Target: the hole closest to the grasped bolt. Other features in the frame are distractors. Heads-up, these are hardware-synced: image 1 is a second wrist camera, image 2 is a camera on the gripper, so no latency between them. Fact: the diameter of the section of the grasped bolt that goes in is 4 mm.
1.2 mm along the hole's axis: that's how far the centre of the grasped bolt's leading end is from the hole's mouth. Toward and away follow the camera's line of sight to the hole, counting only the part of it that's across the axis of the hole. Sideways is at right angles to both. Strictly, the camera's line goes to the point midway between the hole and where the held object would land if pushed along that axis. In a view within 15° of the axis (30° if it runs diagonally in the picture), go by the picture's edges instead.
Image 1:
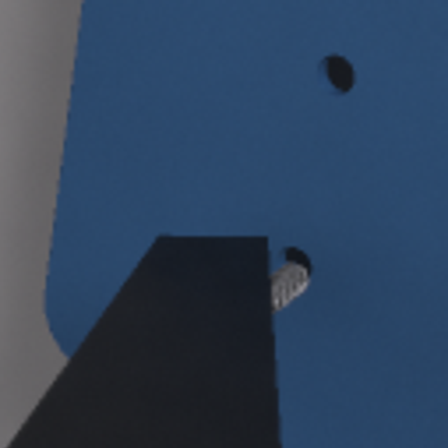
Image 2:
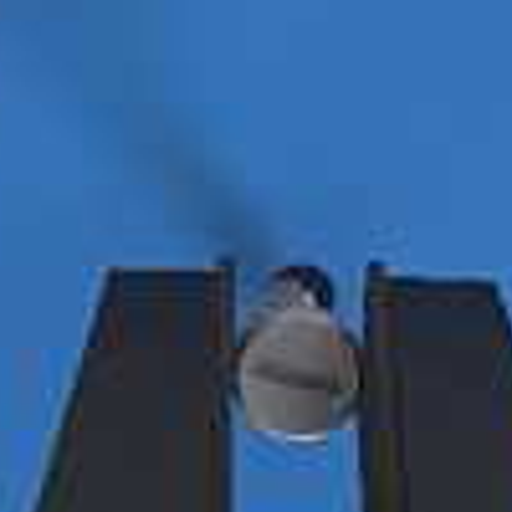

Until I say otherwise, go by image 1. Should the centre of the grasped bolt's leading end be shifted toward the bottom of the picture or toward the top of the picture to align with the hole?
Up

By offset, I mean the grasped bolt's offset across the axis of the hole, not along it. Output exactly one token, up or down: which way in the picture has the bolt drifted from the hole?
down
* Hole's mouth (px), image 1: (293, 265)
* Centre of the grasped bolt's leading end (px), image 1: (294, 278)
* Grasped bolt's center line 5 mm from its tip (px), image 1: (276, 291)
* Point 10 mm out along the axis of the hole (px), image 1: (256, 293)
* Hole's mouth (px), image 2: (301, 298)
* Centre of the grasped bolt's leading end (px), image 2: (285, 311)
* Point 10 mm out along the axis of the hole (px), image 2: (307, 327)
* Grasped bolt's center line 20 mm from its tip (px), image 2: (297, 374)
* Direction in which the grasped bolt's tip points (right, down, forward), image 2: [0.04, -0.06, 1.00]
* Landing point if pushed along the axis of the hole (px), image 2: (285, 307)
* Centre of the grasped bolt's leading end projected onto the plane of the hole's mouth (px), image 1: (298, 274)
